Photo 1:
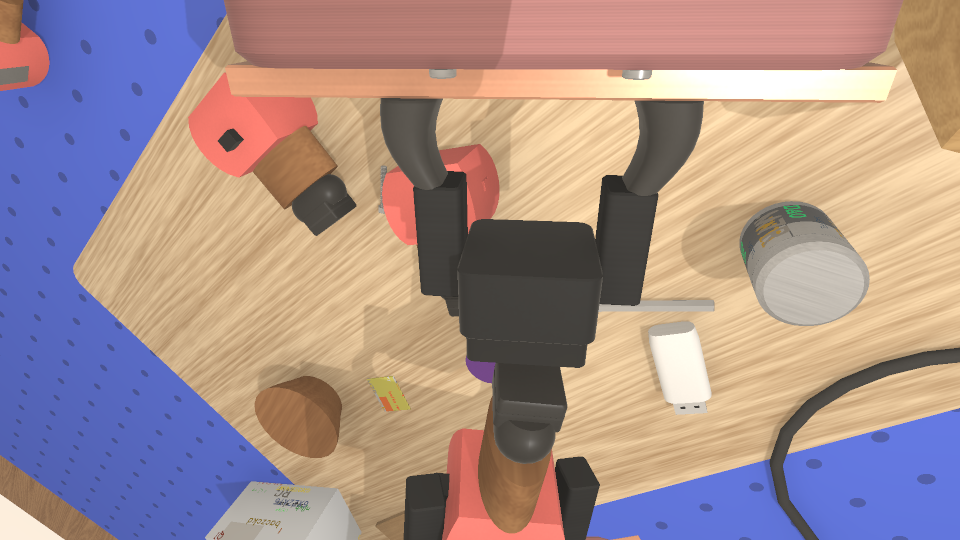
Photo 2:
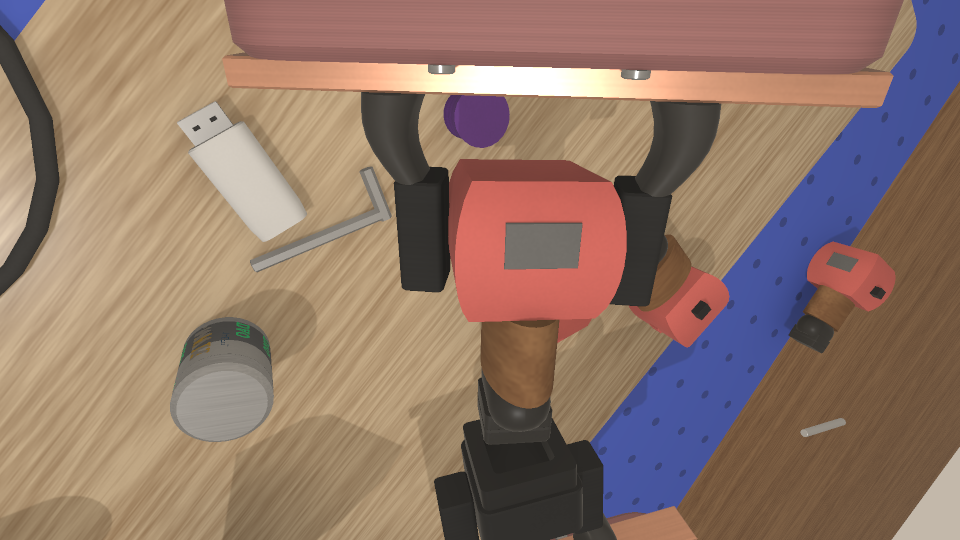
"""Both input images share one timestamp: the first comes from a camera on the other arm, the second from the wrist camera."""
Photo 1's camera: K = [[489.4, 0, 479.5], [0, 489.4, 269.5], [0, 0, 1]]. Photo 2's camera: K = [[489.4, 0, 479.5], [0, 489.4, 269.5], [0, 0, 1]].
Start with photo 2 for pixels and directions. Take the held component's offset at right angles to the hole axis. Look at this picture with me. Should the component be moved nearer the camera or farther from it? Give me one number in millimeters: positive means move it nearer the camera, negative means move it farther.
-4 mm

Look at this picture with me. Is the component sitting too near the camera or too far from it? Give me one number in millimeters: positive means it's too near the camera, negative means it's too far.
+4 mm
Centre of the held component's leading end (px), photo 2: (511, 422)
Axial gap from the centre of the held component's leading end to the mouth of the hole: 12 mm
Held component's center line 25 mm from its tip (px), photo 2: (516, 343)

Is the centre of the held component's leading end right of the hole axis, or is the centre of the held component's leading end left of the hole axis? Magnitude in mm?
Left, 1 mm

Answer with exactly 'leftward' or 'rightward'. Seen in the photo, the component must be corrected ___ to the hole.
rightward

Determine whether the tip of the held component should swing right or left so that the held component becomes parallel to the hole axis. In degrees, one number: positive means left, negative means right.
-7
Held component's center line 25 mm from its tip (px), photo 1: (515, 441)
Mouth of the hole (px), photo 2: (516, 444)

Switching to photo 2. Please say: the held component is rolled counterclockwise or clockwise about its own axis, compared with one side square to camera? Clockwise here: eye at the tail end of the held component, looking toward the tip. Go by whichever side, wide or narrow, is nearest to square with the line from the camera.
Counterclockwise
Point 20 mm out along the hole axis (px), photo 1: (523, 389)

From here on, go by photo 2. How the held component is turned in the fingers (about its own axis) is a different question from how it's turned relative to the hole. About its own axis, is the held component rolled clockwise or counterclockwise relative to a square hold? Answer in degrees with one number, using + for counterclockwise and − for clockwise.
13
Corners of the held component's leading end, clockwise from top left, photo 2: (478, 405), (534, 402), (548, 441), (485, 445)
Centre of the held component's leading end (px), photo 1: (530, 378)
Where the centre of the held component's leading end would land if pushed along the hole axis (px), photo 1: (533, 339)

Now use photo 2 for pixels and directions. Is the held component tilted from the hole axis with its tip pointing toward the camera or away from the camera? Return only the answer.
Toward

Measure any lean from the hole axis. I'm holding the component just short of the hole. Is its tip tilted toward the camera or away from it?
Toward the camera.
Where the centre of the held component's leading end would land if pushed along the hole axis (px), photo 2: (514, 455)
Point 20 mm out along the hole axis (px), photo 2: (511, 390)
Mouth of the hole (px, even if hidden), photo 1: (526, 329)

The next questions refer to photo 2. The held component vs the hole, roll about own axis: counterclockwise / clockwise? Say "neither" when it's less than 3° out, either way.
Clockwise
